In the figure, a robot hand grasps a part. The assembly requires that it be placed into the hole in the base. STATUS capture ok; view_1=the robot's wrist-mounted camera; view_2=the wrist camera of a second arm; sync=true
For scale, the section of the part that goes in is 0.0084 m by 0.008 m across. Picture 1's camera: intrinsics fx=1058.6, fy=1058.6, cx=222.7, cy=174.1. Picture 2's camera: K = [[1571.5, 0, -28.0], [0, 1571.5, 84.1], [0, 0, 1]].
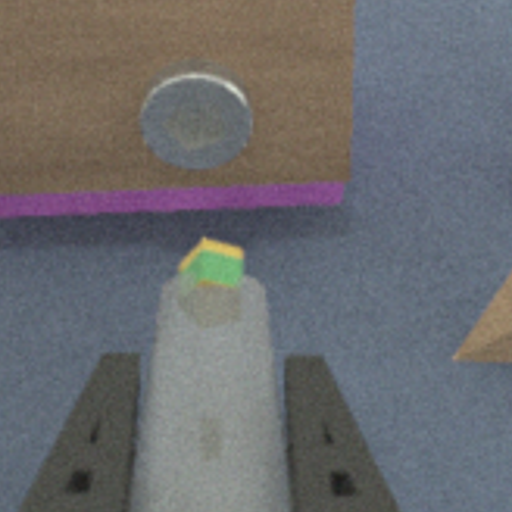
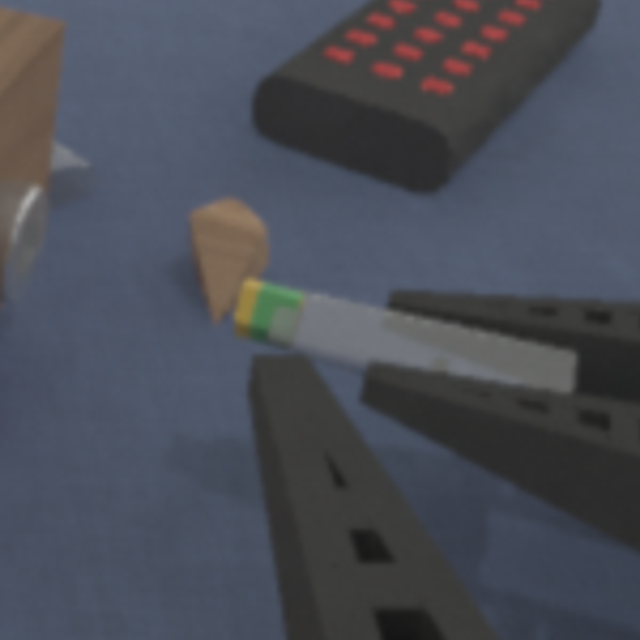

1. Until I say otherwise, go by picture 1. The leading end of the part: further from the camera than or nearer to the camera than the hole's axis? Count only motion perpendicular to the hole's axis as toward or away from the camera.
further
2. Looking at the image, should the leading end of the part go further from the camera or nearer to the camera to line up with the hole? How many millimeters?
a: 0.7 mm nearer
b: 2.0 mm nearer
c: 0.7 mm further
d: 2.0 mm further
b
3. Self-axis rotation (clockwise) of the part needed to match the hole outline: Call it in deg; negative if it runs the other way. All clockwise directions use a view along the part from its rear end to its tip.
-4
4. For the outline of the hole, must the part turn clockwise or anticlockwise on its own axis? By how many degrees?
4 degrees anticlockwise
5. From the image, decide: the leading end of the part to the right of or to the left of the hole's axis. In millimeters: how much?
3.1 mm right
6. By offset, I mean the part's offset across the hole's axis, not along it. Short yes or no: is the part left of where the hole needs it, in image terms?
No
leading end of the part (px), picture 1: (213, 263)
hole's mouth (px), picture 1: (195, 124)
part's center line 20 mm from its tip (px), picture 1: (212, 372)
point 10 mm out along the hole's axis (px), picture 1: (194, 160)
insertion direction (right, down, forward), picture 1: [0.00, -0.57, 0.82]
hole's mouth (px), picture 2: (28, 246)
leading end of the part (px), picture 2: (240, 306)
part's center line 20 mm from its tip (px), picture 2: (382, 344)
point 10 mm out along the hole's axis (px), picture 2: (93, 264)
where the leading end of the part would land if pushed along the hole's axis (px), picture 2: (33, 249)
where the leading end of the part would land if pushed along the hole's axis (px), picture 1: (215, 136)
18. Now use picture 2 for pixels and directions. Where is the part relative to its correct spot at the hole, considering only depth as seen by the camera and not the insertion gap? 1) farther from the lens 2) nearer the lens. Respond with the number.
1
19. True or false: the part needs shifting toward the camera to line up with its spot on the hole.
True
